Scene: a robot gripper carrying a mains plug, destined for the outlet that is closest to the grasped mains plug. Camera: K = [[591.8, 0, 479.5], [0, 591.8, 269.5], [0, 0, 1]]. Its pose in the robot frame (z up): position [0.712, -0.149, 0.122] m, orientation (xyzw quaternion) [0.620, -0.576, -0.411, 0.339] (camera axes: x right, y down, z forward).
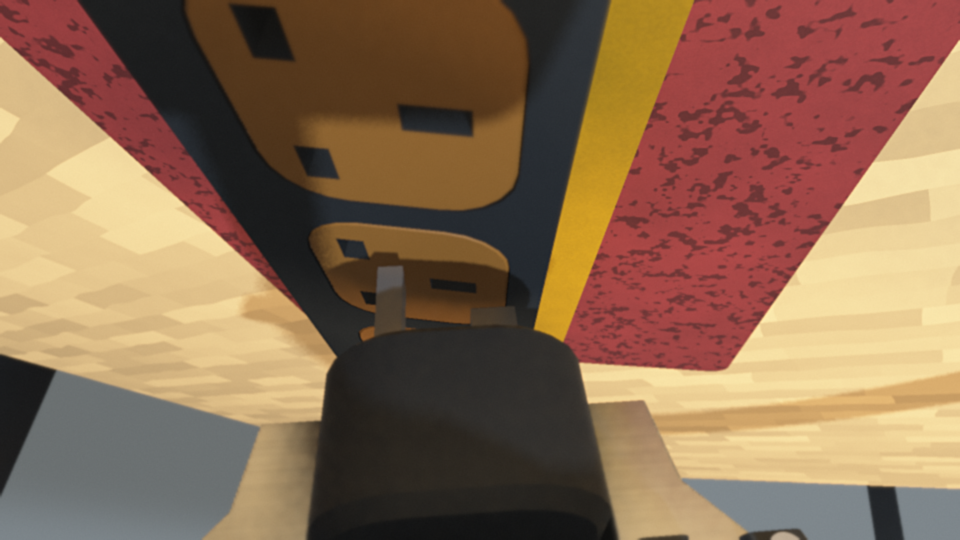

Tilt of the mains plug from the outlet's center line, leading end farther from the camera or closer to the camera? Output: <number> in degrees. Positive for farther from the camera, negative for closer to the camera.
18

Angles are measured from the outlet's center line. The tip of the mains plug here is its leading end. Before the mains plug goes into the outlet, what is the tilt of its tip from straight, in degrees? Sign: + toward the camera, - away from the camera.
-18°

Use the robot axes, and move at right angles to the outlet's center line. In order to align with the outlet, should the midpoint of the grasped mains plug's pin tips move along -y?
no

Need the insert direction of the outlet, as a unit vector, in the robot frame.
[0.00, 0.00, -1.00]

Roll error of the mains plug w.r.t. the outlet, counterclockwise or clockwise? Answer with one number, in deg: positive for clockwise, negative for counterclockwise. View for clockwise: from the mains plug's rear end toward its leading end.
0

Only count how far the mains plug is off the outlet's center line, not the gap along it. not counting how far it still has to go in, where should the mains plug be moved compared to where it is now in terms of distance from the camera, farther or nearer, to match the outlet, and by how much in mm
farther, 2.2 mm

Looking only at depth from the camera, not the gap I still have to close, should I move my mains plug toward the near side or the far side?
Toward the far side.

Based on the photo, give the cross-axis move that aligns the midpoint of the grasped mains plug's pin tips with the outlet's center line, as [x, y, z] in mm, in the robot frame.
[-1.2, 8.0, 0.0]

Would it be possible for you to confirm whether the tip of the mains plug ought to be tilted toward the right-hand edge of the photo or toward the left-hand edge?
It ought to be tilted toward the right-hand edge.

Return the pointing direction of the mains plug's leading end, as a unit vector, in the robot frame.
[-0.28, 0.19, -0.94]

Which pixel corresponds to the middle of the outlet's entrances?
(414, 281)

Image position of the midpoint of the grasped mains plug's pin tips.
(451, 314)

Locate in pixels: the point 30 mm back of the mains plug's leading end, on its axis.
(459, 474)

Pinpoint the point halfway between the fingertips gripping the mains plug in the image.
(457, 436)

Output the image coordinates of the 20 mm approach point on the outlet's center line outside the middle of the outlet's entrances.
(394, 385)

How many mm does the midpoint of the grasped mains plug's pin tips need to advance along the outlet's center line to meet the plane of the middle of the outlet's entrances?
6.2 mm

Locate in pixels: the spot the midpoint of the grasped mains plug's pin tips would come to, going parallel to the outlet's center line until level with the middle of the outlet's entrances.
(455, 283)
